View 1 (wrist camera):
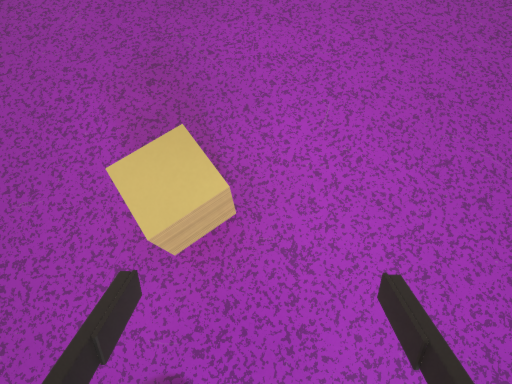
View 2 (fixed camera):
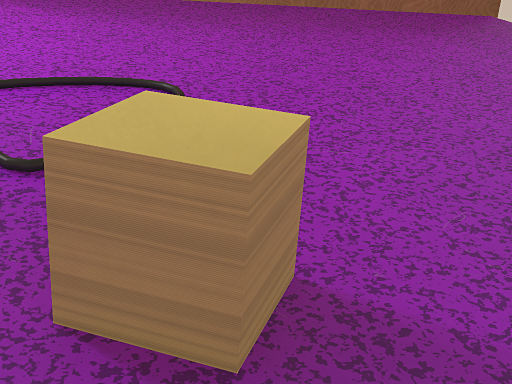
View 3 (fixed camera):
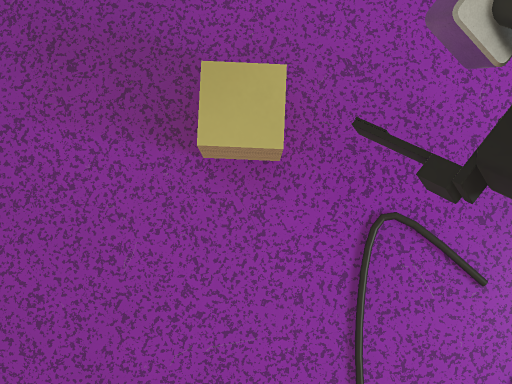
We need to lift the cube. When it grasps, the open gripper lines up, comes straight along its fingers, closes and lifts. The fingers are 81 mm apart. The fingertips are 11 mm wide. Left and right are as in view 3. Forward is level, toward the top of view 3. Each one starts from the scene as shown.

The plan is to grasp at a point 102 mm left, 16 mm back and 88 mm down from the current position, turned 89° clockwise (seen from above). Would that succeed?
No.

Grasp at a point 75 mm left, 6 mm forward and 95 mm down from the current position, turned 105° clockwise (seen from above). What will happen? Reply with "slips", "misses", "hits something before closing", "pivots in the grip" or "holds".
hits something before closing

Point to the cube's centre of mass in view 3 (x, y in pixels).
(242, 113)

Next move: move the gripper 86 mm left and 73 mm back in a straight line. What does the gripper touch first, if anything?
Nothing

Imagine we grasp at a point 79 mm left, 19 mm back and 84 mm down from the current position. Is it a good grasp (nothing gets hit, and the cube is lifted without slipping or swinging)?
No.

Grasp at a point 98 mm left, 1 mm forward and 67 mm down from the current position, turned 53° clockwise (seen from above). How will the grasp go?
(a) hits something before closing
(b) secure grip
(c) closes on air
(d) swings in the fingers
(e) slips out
c

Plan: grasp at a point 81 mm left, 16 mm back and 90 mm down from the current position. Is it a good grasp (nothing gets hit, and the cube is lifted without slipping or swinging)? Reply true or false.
false

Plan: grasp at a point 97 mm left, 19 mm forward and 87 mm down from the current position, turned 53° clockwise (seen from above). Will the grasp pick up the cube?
Yes.

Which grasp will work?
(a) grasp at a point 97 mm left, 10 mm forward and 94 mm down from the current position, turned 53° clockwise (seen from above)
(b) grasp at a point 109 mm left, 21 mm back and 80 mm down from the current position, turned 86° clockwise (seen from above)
(a)

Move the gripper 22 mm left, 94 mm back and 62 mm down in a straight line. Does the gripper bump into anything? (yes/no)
no
